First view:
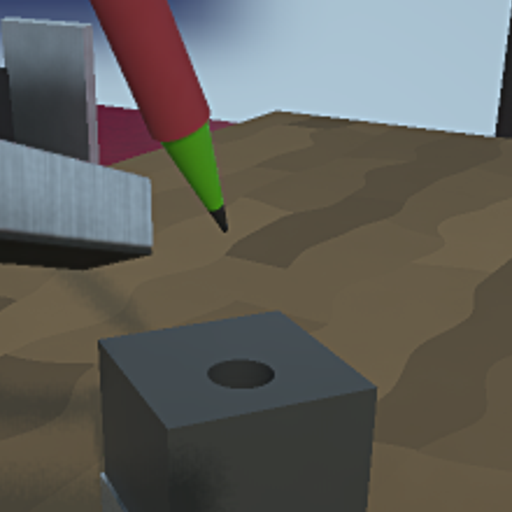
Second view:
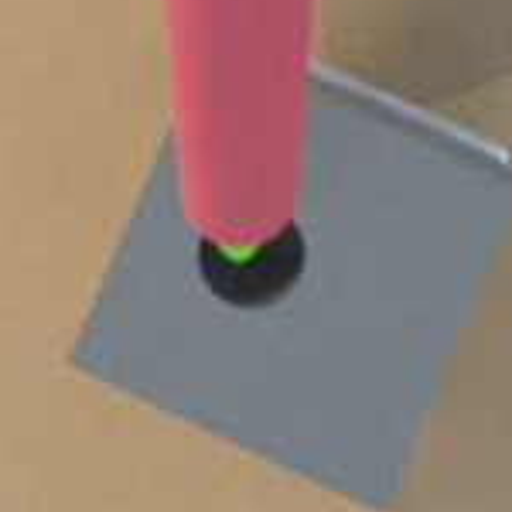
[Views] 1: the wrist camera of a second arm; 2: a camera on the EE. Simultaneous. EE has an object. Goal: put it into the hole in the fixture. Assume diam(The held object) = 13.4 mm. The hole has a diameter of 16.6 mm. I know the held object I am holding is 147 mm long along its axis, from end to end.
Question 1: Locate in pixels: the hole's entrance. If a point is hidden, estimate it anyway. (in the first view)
[241, 373]
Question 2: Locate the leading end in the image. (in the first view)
[225, 230]
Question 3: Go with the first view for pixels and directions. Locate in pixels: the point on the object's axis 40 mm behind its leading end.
[158, 71]
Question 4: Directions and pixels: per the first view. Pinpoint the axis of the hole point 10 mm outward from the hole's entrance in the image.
[241, 336]
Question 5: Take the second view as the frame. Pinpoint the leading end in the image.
[238, 260]
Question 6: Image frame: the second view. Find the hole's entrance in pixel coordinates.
[251, 254]
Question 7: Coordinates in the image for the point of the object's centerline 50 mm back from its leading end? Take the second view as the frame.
[238, 123]
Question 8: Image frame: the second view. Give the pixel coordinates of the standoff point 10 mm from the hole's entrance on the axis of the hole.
[246, 265]
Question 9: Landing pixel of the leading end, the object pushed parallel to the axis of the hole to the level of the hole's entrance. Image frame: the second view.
[256, 219]
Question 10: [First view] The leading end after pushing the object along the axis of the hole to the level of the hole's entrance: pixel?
[224, 379]
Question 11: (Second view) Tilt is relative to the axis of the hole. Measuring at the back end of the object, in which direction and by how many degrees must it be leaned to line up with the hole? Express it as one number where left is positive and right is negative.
+4°
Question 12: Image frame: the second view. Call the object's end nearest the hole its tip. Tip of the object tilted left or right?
Left
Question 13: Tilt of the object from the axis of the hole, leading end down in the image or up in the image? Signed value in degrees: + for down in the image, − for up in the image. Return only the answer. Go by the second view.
+26
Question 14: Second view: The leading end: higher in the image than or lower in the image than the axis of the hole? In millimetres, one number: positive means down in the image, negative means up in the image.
-5.2
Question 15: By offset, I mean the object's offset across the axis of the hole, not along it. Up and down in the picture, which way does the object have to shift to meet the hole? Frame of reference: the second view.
Down
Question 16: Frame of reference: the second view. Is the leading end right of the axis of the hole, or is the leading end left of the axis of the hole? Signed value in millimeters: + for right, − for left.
+0.8
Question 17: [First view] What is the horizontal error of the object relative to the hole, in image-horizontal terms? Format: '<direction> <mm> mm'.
left 4.0 mm
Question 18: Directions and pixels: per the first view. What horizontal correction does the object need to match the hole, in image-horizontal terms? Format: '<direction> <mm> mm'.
right 4.0 mm
